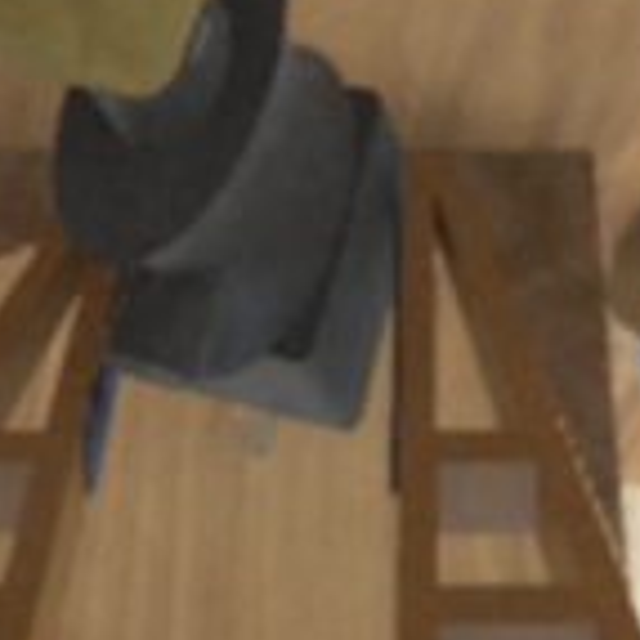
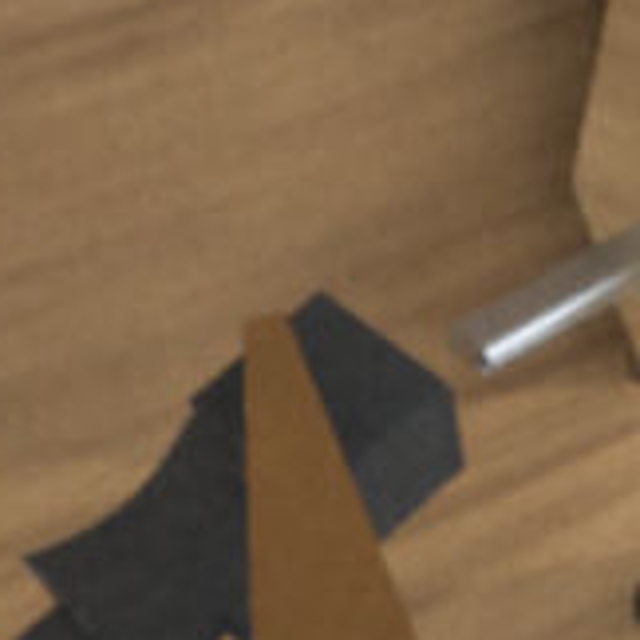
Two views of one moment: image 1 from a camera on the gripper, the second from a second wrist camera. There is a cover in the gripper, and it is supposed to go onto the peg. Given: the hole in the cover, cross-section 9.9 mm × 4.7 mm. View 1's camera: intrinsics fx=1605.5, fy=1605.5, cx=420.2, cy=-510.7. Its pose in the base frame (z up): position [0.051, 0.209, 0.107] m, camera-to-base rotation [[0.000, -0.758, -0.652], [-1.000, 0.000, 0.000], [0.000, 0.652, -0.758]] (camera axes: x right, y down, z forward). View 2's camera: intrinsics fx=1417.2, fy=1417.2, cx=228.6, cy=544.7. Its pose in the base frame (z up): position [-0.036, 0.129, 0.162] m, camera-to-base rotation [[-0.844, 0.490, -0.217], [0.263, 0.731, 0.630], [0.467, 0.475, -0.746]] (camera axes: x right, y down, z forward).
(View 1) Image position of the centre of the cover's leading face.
(307, 282)
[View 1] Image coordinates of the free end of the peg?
(234, 258)
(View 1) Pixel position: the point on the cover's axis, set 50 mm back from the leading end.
(145, 26)
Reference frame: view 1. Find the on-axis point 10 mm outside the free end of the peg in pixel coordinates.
(226, 210)
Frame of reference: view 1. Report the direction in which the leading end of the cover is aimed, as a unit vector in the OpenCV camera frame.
[0.16, 0.69, 0.71]
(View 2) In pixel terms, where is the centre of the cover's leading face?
(393, 378)
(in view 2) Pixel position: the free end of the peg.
(461, 355)
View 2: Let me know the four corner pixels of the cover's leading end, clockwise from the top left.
(317, 285), (453, 385), (468, 470), (342, 373)
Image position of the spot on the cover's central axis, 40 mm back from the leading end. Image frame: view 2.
(116, 615)
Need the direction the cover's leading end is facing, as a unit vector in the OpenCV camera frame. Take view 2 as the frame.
[0.75, -0.64, 0.18]
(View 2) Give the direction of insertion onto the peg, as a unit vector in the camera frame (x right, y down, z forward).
[0.84, -0.49, 0.22]
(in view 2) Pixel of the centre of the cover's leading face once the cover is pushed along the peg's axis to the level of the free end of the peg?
(491, 323)
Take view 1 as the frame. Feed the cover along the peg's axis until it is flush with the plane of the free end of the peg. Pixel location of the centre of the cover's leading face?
(313, 344)
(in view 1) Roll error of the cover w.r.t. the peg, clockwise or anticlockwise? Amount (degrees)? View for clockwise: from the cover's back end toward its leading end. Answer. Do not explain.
clockwise, 15 deg
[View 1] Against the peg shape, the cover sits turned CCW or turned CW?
CW
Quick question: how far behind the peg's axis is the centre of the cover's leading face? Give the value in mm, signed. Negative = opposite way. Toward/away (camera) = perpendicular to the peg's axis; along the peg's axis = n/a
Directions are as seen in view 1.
-9
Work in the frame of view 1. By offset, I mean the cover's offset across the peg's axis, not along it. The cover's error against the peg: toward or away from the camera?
Toward
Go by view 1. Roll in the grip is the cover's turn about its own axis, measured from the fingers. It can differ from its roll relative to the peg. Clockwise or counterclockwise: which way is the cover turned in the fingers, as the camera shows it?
clockwise
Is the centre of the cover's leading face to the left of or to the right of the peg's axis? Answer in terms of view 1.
right
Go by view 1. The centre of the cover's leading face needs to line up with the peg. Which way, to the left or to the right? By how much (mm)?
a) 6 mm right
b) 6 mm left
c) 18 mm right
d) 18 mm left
b
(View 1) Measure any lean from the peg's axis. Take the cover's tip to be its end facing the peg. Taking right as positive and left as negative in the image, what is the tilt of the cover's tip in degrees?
10°
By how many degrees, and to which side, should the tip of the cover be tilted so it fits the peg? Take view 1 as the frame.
10° to the left
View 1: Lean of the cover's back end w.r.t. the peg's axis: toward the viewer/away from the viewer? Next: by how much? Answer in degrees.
toward, 3 deg
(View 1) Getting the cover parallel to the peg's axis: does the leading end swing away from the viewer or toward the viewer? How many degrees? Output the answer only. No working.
toward, 3 deg
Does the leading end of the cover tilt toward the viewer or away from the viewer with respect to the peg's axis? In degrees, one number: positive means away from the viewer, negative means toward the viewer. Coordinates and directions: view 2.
-2
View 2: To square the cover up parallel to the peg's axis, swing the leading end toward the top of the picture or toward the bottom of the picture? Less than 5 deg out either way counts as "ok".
down
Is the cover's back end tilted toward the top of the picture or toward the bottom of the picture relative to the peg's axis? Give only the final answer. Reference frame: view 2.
down
